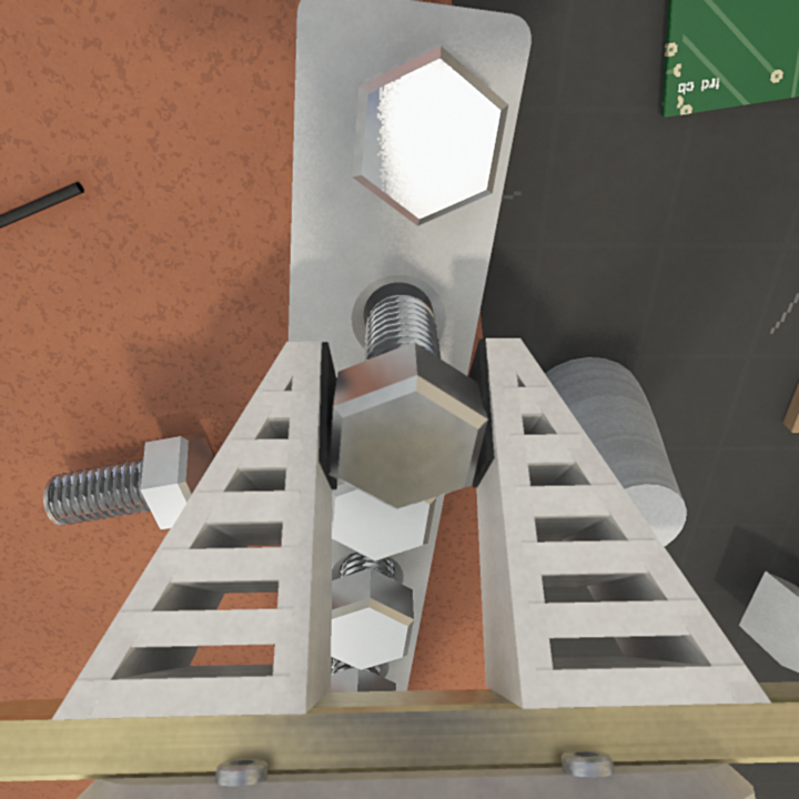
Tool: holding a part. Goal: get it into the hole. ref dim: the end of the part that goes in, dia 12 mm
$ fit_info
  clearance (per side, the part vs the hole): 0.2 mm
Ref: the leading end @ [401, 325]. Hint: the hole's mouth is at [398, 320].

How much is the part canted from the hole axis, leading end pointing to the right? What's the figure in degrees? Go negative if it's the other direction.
0
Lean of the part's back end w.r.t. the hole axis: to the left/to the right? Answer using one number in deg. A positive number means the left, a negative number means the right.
0
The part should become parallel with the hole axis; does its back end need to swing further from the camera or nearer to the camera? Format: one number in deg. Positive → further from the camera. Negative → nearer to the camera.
-4
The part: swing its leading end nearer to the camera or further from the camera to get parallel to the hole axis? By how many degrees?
4° further
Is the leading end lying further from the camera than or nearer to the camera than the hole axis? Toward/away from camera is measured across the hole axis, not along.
Nearer
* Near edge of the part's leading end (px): [399, 294]
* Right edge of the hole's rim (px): [434, 318]
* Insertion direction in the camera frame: [-0.02, -0.51, 0.86]
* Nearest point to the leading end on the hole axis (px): [399, 329]
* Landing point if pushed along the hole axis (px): [400, 316]
